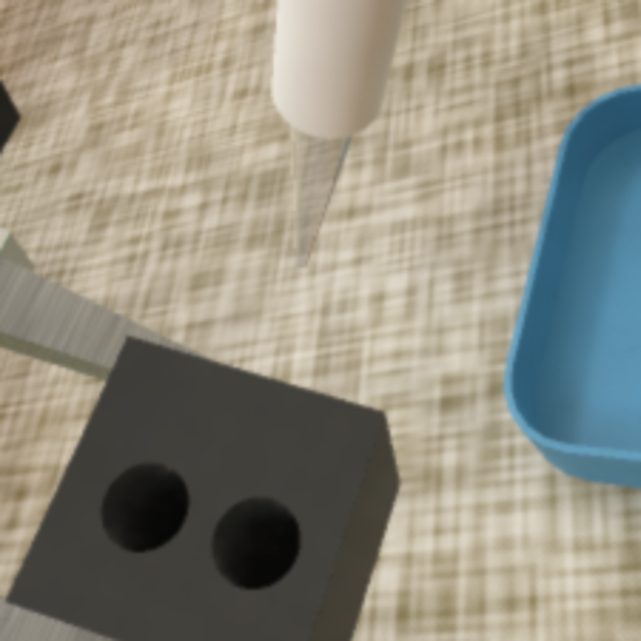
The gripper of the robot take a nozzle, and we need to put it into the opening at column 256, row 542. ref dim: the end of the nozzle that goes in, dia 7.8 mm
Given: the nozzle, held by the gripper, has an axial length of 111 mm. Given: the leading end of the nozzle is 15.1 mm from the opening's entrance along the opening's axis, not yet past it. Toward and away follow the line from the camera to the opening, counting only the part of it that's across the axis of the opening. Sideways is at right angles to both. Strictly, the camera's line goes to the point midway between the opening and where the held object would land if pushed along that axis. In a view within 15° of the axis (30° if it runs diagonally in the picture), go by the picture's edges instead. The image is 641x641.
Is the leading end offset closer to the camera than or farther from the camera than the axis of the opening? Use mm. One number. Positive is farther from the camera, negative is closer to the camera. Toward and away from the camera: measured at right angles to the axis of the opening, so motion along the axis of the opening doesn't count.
27.2
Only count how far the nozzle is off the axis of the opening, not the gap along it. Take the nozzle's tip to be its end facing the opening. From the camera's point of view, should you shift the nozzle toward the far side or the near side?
The near side
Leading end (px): (301, 263)
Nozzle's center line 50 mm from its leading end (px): (334, 52)
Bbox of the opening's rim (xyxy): [211, 497, 300, 589]
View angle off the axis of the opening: 14°
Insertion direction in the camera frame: [0.02, 0.45, 0.89]
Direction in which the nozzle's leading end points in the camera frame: [-0.17, 0.46, 0.87]
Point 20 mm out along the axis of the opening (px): (227, 515)
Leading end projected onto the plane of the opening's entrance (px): (314, 303)
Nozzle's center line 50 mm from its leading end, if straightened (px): (233, 53)
